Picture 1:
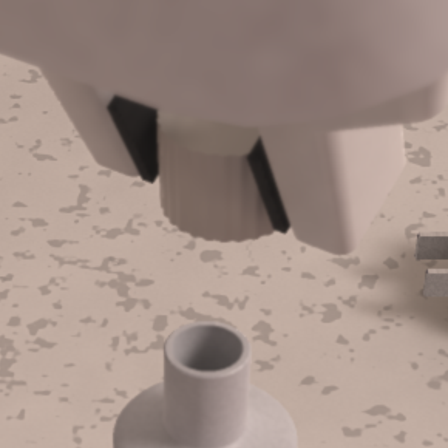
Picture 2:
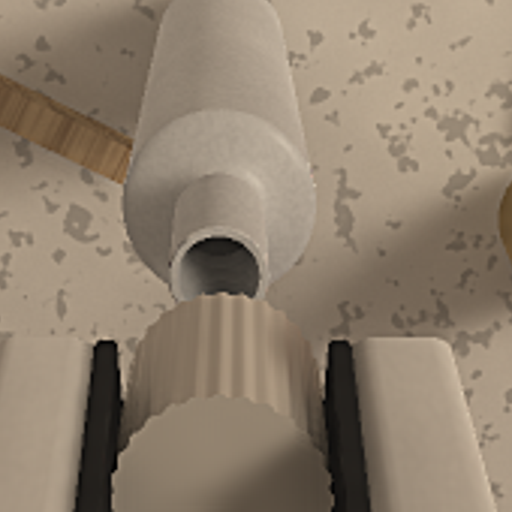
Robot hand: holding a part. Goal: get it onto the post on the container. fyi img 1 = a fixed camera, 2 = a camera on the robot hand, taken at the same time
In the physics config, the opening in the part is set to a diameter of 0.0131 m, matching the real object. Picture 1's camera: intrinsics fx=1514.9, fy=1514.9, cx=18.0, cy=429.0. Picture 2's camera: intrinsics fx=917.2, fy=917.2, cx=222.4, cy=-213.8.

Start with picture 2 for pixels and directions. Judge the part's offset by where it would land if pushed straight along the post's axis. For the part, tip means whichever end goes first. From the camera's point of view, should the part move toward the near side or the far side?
Toward the far side.
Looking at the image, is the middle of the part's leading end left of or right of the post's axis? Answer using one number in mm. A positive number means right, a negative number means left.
+0.6
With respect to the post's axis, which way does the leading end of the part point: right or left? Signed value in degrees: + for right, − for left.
+1.1
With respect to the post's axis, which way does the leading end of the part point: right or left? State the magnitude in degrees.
Right, 1.1°
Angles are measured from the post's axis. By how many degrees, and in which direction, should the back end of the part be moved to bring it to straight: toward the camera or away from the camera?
1.8°, toward the camera
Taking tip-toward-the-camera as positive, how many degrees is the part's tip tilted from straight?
1.8 degrees
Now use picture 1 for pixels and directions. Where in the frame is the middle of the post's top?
x=207, y=347
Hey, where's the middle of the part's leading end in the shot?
x=230, y=199
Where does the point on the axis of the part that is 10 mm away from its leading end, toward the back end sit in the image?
x=230, y=130
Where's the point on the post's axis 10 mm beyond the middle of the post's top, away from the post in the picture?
x=209, y=288
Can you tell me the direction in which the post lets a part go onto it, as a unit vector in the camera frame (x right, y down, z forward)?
[0.06, 0.72, 0.69]
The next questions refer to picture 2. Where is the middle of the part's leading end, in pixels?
x=224, y=383
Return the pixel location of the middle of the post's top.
x=218, y=276
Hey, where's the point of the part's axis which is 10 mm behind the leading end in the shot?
x=222, y=476
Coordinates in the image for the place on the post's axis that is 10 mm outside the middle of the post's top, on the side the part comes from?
x=218, y=333
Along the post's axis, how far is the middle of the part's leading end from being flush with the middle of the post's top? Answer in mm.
22.0 mm
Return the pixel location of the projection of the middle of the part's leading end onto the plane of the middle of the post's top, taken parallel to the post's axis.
x=223, y=248
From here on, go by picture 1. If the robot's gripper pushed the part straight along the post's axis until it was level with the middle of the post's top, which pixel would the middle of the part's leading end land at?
x=224, y=336
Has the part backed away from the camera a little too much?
Yes
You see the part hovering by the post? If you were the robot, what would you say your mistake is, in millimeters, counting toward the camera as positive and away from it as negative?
-2.5 mm
